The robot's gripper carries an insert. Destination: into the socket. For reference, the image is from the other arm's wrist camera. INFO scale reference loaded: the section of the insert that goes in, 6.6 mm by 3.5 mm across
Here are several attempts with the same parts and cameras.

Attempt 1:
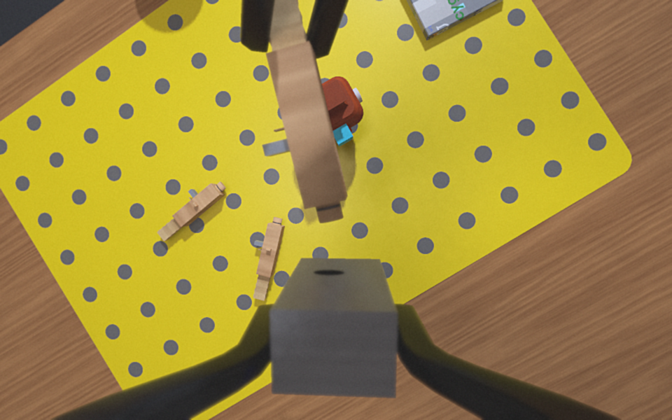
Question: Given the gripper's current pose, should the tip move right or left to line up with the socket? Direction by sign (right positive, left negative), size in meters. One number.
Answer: -0.0007

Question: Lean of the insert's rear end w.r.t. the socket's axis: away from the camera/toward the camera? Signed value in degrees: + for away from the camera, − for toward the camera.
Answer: -0.8

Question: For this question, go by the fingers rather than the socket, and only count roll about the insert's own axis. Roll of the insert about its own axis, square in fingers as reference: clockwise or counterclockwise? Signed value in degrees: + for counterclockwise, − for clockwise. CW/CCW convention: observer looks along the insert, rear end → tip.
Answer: -24.4
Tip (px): (331, 220)

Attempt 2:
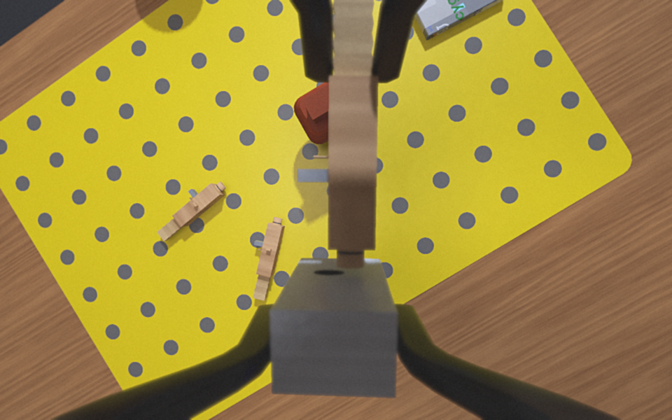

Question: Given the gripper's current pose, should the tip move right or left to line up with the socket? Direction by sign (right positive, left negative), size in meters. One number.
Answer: -0.0052

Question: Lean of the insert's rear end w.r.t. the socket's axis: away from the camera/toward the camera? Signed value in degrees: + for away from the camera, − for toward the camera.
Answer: +2.4

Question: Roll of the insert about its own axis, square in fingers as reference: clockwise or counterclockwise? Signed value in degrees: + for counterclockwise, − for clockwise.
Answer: 0.0
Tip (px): (350, 266)

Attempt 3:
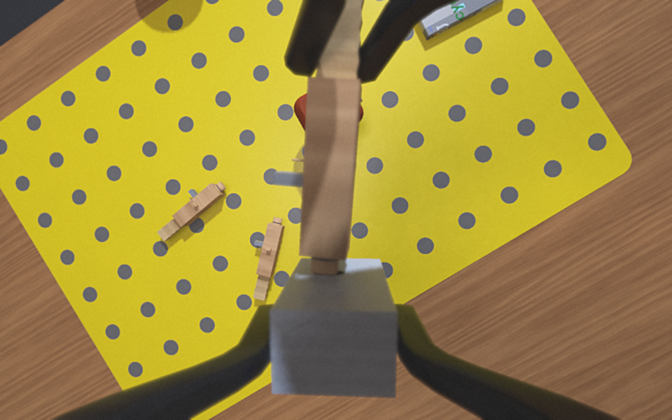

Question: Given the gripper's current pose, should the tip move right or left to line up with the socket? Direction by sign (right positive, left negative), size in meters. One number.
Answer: +0.0011

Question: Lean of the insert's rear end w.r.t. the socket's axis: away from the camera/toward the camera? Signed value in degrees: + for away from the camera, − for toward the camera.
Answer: -4.1

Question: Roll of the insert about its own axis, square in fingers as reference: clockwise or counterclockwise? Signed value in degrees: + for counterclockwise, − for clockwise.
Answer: -31.4
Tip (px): (324, 271)

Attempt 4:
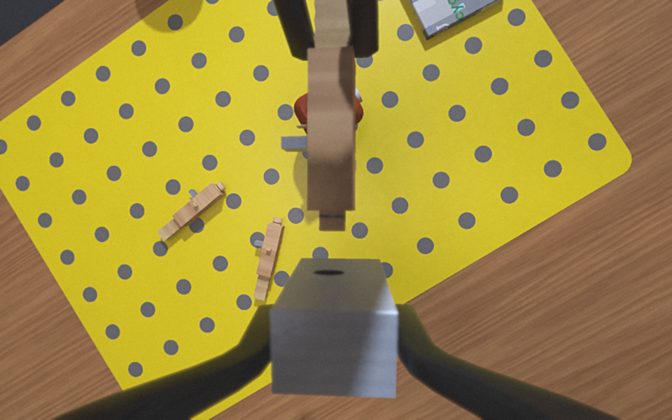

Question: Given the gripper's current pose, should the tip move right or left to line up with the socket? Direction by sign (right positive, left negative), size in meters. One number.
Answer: -0.0008

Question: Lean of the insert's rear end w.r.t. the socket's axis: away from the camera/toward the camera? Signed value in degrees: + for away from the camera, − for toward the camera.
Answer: +6.2

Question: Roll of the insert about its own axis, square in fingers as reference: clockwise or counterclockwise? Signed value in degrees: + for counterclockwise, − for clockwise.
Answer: +1.2
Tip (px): (332, 230)

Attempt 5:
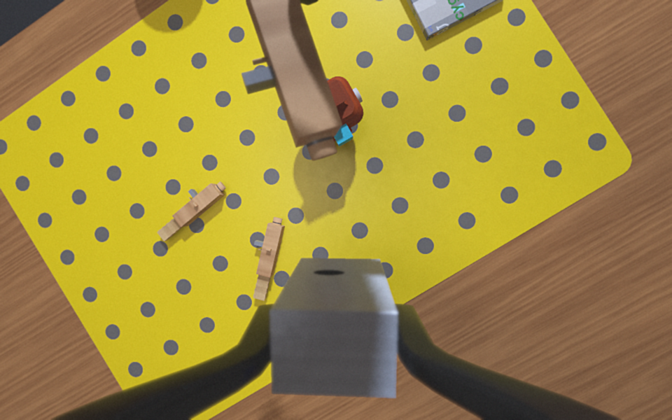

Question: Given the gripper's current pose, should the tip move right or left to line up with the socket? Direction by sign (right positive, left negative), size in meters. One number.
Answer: +0.0009

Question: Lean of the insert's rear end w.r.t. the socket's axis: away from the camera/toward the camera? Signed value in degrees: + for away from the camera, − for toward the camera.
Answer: +6.2
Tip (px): (324, 156)
